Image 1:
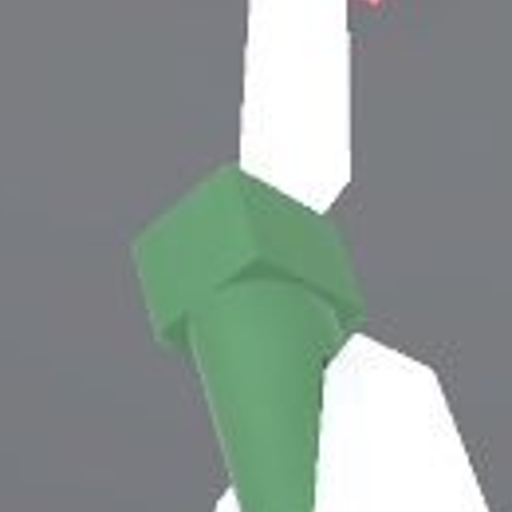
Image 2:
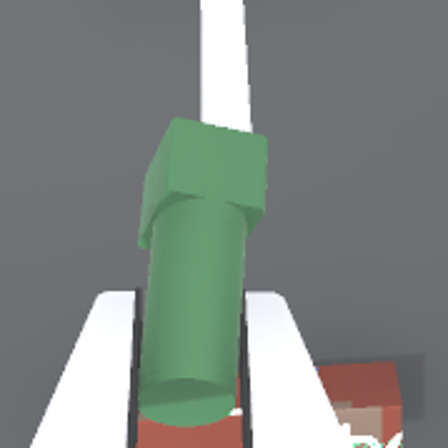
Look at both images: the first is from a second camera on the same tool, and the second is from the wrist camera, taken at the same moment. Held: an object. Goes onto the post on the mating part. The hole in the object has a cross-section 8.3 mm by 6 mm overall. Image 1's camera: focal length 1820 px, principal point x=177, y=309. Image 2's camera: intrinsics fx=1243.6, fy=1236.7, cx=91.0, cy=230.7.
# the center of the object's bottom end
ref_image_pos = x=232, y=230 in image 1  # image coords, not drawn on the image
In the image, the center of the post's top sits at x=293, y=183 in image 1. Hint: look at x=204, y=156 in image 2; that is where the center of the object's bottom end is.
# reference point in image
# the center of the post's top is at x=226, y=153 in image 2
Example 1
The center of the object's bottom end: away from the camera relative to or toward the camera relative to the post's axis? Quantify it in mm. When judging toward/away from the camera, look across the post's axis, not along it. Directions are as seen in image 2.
Toward, 4.0 mm
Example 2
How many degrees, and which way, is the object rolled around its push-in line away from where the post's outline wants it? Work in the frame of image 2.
16.4° clockwise.
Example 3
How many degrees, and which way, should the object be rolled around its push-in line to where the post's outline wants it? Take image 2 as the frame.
16.4° counterclockwise.
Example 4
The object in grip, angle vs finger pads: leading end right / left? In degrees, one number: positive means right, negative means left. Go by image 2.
3.9
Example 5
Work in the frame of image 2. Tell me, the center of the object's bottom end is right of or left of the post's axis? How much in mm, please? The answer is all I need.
Left, 2.5 mm
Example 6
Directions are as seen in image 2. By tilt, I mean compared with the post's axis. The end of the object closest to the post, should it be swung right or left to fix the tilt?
It should be swung left.
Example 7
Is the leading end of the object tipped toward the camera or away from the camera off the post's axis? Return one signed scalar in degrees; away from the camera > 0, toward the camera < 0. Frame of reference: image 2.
-20.8
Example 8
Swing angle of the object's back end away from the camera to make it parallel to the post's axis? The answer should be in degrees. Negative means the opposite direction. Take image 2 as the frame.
-20.8
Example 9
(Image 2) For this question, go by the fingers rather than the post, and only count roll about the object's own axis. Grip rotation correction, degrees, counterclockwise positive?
+15.6°
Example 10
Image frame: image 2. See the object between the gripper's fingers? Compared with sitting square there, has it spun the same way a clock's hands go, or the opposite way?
It has spun the same way as a clock's hands, by 15.6°.
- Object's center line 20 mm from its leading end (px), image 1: x=298, y=438
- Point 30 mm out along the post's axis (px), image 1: x=287, y=435
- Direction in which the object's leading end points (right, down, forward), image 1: [-0.22, -0.78, 0.59]
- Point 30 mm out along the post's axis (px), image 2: x=232, y=324
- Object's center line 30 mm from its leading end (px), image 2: x=185, y=399
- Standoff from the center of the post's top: 6.2 mm
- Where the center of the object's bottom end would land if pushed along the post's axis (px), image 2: x=204, y=126
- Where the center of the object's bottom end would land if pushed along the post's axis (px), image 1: x=235, y=185
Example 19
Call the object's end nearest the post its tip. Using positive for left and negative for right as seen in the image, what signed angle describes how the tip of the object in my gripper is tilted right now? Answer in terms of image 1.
16.4°
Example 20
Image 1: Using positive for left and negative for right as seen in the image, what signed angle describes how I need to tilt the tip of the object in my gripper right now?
-16.4°
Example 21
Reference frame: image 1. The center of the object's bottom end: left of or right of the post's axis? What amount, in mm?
Left, 4.7 mm
